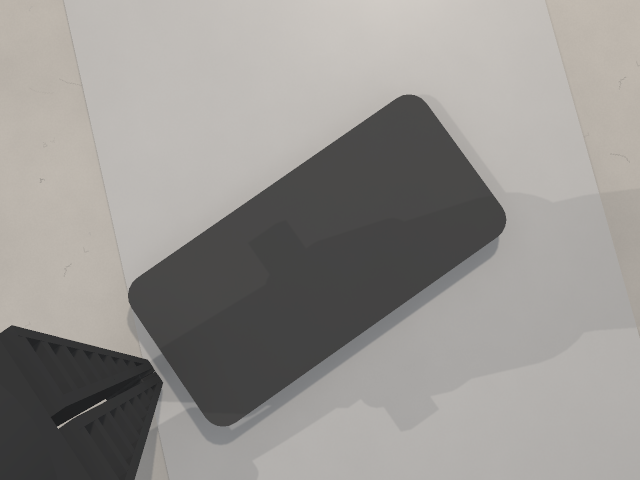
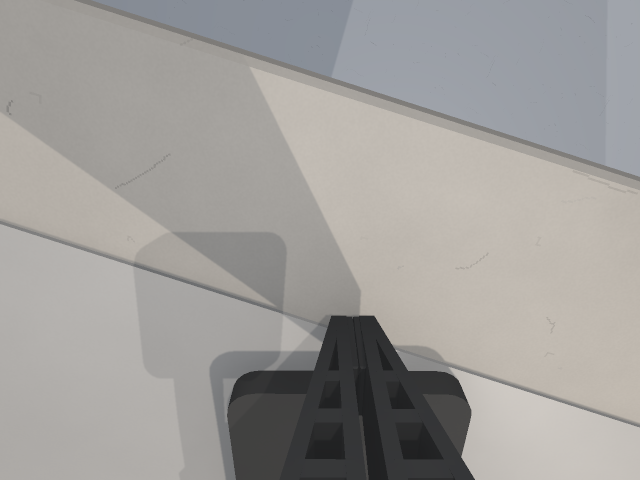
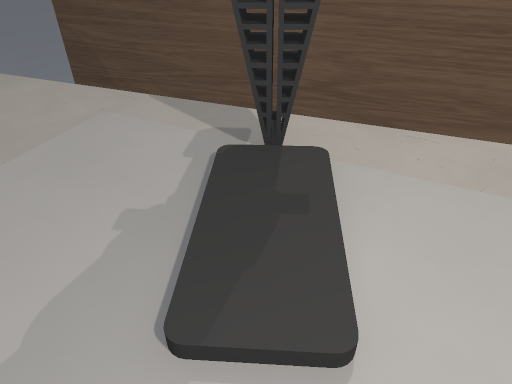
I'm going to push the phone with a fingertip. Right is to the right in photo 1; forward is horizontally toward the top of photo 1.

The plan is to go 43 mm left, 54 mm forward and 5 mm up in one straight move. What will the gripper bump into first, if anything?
Nothing
